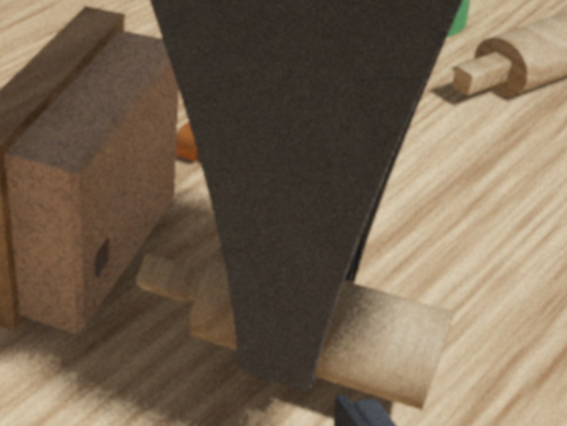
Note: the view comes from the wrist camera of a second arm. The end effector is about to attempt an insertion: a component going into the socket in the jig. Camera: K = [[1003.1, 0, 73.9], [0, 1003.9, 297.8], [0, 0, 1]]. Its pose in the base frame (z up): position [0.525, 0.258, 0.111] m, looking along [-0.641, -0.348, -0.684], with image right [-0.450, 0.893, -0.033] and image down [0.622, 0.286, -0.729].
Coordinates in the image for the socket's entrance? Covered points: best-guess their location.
(102, 258)

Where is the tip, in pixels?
(144, 271)

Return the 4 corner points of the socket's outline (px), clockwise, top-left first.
(109, 235), (109, 261), (95, 281), (94, 255)

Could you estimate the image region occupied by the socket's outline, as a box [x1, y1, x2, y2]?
[94, 235, 109, 281]

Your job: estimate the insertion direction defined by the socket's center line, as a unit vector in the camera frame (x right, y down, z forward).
[-0.89, -0.29, 0.35]

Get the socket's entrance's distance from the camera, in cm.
21.5 cm

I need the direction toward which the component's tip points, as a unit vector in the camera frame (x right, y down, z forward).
[-0.89, -0.29, 0.36]

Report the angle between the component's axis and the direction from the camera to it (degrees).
72.1

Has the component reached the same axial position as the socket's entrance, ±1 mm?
No

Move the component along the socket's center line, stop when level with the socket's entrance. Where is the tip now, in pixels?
(98, 257)

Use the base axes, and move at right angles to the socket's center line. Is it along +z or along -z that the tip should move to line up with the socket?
-z

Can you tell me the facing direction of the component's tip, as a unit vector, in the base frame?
[-0.01, -1.00, -0.01]

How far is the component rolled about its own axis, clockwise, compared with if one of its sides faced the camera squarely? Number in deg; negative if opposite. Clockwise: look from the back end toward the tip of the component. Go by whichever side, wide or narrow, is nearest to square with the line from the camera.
9.3

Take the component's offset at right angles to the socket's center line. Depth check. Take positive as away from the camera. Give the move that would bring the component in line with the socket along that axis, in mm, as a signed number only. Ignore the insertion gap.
+2.5

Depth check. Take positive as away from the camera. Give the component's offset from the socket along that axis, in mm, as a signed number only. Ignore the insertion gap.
-2.5

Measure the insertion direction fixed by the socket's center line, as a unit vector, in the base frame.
[0.00, -1.00, 0.00]

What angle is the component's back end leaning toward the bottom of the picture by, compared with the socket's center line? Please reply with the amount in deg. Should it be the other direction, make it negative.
0.3

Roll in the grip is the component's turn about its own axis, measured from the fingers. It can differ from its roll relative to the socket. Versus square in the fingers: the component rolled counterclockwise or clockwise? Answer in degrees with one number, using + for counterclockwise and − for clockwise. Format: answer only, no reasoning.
31.4
